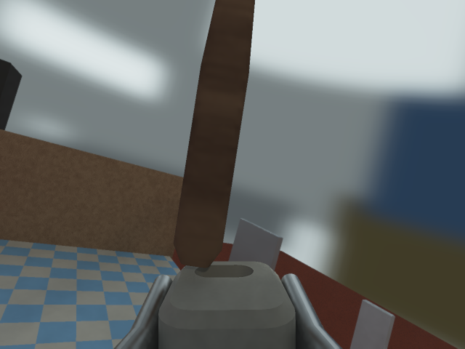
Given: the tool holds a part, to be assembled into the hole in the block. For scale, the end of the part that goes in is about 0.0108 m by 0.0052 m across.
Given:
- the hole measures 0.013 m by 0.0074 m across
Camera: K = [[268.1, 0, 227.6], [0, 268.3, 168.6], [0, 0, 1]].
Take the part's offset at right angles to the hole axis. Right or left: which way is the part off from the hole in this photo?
It's off to the left.

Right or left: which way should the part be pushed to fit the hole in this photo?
It should be pushed to the right.

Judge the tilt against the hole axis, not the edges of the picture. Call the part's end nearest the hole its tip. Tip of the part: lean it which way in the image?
Right

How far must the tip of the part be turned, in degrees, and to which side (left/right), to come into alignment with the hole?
9 degrees, right
